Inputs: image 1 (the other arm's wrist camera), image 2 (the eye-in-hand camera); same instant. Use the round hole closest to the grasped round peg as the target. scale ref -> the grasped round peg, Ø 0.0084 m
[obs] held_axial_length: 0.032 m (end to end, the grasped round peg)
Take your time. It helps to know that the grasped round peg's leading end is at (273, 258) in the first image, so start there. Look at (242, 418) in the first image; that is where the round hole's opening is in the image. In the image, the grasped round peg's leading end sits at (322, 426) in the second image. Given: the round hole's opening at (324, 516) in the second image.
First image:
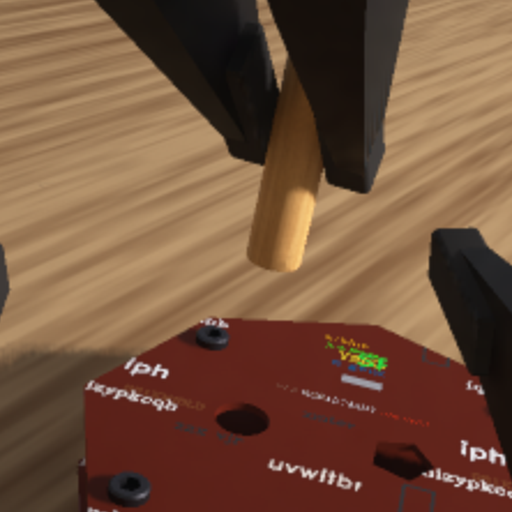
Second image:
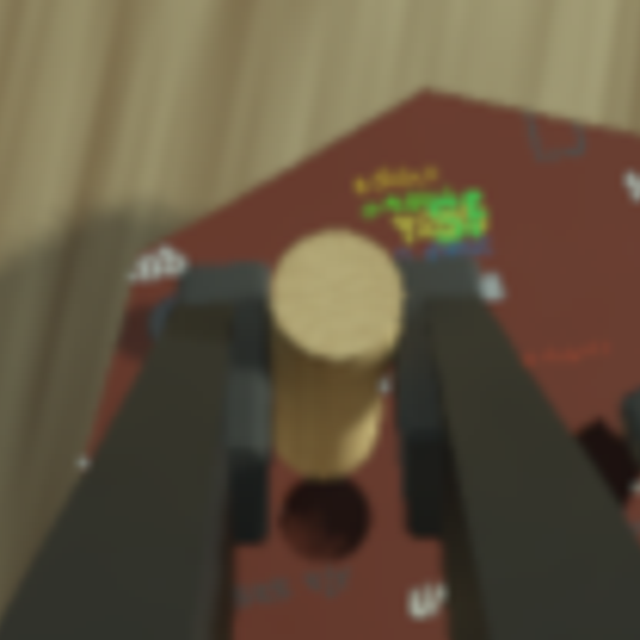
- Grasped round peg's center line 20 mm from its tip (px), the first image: (301, 134)
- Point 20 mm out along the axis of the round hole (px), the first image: (260, 314)
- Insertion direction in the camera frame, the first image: [-0.16, 0.86, 0.49]
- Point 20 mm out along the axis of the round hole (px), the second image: (321, 464)
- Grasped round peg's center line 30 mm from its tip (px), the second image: (336, 305)
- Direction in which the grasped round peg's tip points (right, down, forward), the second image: [-0.08, 0.27, 0.96]
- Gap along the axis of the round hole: 30 mm
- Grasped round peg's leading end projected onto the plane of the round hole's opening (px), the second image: (327, 509)
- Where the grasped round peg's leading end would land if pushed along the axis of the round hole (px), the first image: (245, 417)
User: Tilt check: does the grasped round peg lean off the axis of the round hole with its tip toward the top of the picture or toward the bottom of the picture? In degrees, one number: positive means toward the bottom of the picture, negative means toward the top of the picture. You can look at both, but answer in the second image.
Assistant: 0
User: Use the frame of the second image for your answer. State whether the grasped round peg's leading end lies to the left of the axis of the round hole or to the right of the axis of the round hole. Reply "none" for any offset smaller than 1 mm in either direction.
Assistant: none
